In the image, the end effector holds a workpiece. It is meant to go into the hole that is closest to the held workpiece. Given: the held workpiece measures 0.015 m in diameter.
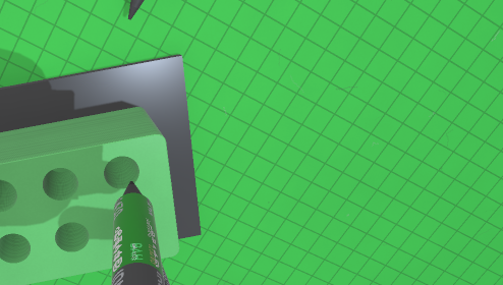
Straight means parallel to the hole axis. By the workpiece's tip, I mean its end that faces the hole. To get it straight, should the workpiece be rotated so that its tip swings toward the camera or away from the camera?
Toward the camera
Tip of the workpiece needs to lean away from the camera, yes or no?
No
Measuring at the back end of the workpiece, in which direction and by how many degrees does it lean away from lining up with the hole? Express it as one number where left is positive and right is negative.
+7.2°
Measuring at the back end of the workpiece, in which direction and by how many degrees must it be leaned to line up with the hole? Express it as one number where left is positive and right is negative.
-7.2°
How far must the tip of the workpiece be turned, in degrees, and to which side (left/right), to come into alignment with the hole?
7.2 degrees, left
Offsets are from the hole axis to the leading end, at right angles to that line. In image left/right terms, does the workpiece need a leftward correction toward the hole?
Yes
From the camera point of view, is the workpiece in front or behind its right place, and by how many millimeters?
Behind, 5.2 mm
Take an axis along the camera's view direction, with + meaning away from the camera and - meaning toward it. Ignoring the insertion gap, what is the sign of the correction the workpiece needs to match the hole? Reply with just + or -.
-
